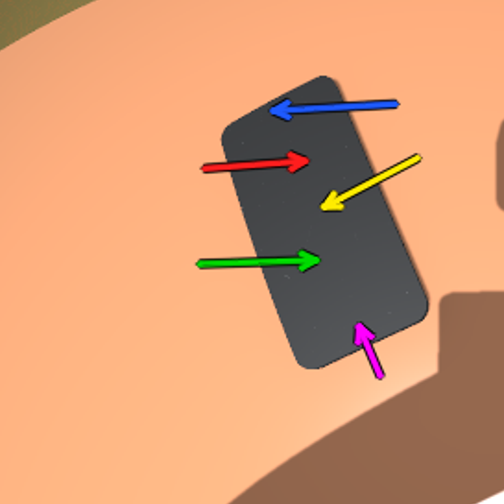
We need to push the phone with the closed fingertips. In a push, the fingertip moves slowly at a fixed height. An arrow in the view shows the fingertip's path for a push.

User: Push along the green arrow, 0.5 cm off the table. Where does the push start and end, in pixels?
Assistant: From (200, 264) to (316, 260)

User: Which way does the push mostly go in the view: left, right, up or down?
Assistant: right

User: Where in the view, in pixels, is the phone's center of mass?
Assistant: (314, 212)

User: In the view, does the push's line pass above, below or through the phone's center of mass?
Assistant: Below it

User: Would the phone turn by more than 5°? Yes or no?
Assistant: Yes
